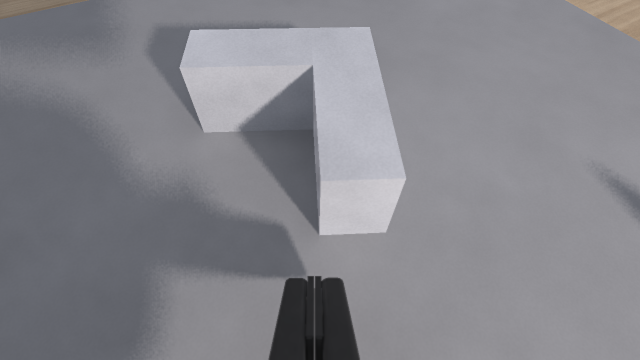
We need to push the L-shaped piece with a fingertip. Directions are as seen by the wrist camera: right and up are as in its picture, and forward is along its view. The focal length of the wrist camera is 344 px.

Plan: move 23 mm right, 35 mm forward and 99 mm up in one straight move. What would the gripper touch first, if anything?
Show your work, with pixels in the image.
Path of the gripper's tip: (314, 292) to (373, 12)
Height above the table: 13 mm to 42 mm
After 24 mm, a finger hits the L-shaped piece at (326, 199).
Answer: The L-shaped piece
